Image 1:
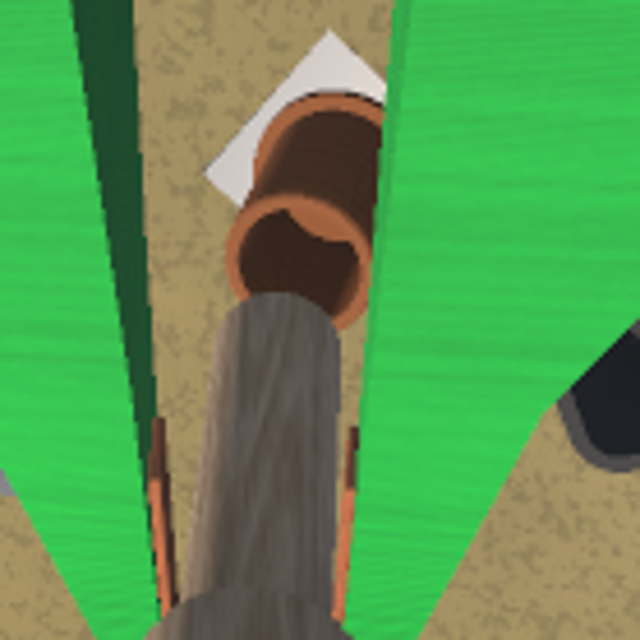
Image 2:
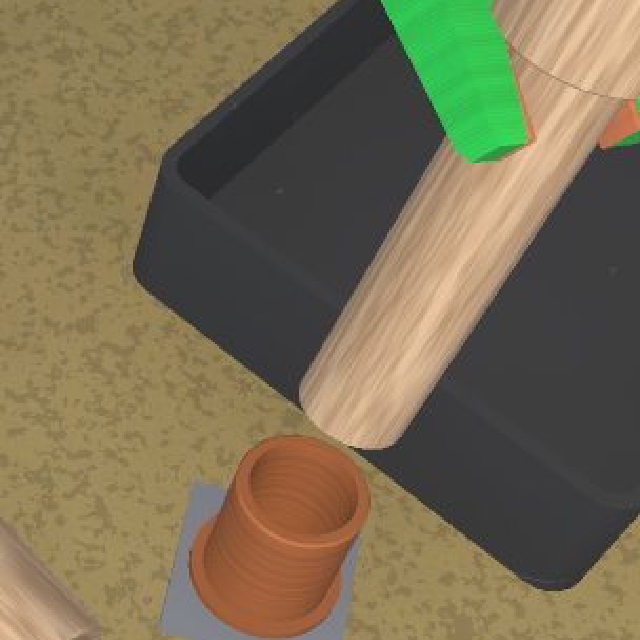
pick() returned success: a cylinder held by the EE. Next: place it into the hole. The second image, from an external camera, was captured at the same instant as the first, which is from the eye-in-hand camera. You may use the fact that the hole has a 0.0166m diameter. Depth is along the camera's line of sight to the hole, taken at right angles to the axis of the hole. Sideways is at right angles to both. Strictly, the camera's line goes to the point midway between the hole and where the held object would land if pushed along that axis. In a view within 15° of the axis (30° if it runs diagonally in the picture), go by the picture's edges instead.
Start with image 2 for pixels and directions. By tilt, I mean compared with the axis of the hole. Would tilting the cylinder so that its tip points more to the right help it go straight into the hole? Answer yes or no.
yes
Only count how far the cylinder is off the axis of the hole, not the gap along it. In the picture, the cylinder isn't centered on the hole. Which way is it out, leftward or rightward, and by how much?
Rightward, 1.2 mm
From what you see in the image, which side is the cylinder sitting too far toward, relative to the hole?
The right
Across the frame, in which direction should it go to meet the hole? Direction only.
left
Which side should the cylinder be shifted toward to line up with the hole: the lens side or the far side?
the lens side
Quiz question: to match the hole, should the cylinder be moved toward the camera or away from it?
Toward it
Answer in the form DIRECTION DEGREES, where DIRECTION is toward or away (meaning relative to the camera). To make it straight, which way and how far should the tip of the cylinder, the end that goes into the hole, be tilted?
away 11
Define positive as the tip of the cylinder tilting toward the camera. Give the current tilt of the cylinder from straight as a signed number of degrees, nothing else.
11
